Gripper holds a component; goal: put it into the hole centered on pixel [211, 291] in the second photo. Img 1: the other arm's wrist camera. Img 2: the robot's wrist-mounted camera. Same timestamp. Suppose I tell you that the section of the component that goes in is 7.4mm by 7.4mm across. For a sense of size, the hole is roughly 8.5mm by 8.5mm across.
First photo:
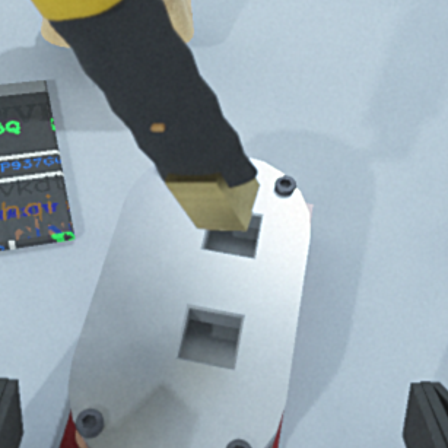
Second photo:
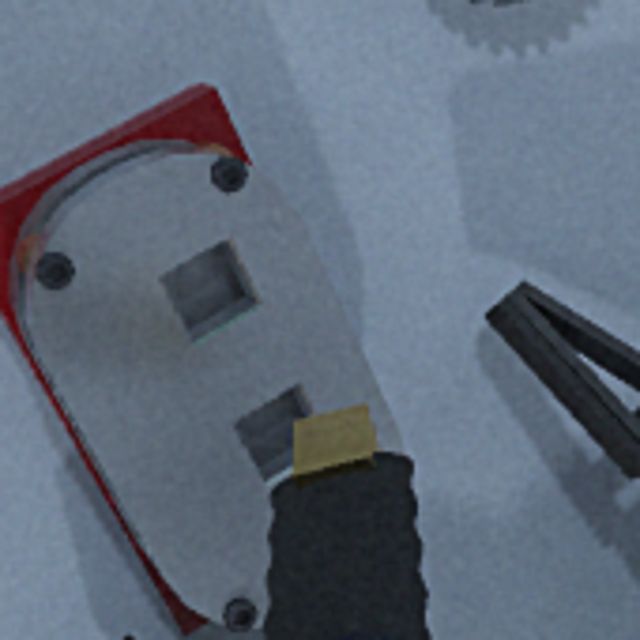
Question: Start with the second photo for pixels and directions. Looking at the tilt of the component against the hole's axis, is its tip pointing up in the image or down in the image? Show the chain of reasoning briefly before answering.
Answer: Tip at [340, 441]
30 mm back along its center line: [345, 628]
If it were straight, that would be at [485, 554]
The difference has a component of 63.4 px down in the image
At about 11.27 px/mm, that's 63.4 / 11.27 = 5.6 mm
Its tail end leans asin(5.6 / 30) = 11° that way, so its tip points up in the image
=> up
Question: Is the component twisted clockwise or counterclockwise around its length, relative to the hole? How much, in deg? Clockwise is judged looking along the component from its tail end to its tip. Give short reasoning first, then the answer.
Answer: Across its tip, its midline runs from [304, 450] to [376, 431]
Matched to the hole, that would run from [306, 453] to [375, 428]
So it's rolled about 6° clockwise
=> 6 degrees clockwise
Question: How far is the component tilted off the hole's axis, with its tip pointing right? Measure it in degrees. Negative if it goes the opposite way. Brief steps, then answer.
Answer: Tip at [340, 441]
30 mm back along its center line: [345, 628]
If it were straight, that would be at [485, 554]
The difference has a component of 126.8 px left
At about 11.16 px/mm, that's 126.8 / 11.16 = 11.4 mm
Its tail end leans asin(11.4 / 30) = 22° that way, so its tip points right
=> 22
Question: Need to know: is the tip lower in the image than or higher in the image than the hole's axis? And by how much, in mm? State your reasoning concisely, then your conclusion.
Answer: Tip at [340, 441], hole at [211, 291]
Gap along the axis ≈ 23.5 mm
Pushed straight in, it lands at [258, 376]
Its miss has a component of 89.8 px down in the image
Scale that way ≈ 8.62 px/mm
Offset = 89.8 / 8.62 = 10.4 mm
=> 10.4 mm lower
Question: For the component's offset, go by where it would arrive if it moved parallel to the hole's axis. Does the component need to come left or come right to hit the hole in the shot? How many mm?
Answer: Left, 5.3 mm
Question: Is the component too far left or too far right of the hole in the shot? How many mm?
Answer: Right, 5.3 mm
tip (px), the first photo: [230, 208]
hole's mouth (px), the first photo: [232, 231]
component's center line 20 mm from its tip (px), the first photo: [166, 108]
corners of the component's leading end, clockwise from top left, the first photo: [213, 186], [262, 186], [247, 232], [197, 230]
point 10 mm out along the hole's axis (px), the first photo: [236, 197]
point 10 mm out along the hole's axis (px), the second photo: [242, 313]
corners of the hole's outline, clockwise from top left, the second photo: [162, 278], [228, 240], [260, 304], [195, 343]
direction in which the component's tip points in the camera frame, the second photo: [-0.02, -0.41, 0.91]
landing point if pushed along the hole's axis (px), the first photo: [222, 291]
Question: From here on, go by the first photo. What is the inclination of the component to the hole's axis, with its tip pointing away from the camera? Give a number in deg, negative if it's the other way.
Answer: -2
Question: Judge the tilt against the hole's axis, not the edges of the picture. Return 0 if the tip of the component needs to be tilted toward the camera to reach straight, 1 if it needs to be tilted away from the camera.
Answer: 1
